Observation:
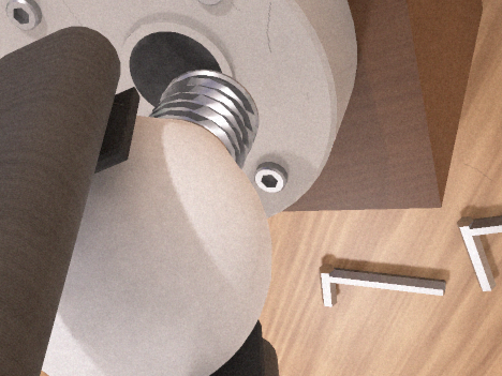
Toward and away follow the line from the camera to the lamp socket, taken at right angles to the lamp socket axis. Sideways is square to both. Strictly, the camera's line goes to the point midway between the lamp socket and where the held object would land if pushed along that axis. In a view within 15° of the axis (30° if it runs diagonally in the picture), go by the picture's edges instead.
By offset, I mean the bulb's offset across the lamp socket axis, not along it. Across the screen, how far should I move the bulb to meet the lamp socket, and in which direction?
9 mm to the left

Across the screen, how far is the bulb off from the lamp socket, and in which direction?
9 mm to the right

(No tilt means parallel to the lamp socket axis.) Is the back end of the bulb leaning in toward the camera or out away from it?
toward

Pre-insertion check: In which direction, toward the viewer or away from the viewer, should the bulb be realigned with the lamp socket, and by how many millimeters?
Away from the viewer, 10 mm

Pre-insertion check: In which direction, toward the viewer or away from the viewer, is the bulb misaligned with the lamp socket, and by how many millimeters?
Toward the viewer, 10 mm
